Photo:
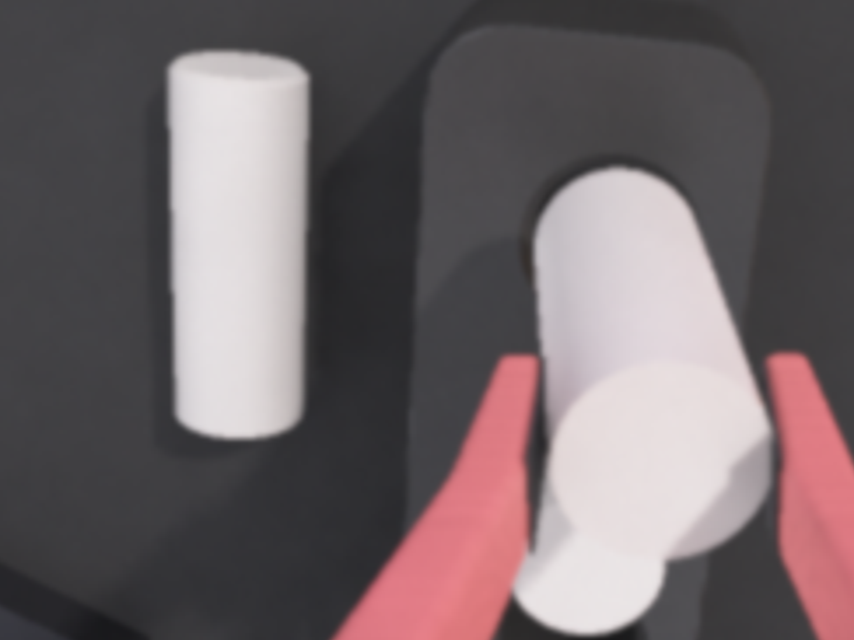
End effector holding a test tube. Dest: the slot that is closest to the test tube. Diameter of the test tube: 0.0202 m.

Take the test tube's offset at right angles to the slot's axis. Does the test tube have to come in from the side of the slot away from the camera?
No

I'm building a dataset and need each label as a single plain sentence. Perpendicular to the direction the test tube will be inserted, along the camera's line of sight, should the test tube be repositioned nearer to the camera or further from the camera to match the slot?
It should be repositioned further from the camera.

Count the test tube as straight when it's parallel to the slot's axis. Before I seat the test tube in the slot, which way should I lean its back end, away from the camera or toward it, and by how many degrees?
Toward the camera, by 2.3 degrees.

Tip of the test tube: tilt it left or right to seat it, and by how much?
Right by 3.8°

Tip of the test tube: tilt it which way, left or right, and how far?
3.8° to the right

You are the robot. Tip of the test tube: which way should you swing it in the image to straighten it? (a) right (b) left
a
